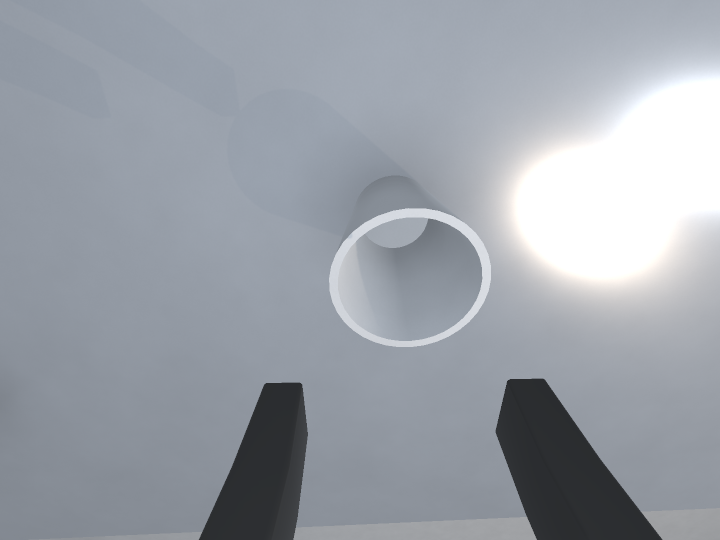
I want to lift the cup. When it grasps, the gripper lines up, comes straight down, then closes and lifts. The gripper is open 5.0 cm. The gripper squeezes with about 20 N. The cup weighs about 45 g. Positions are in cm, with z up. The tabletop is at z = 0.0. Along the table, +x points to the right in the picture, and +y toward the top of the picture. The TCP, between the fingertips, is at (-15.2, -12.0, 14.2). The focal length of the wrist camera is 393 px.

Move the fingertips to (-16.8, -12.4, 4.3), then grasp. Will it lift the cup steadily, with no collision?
Yes.

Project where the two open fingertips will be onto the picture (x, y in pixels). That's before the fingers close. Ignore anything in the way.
(295, 253) and (399, 251)

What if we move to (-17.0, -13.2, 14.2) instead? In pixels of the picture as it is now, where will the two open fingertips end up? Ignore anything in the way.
(242, 442) and (427, 439)

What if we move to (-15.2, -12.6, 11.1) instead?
(316, 350) and (467, 348)
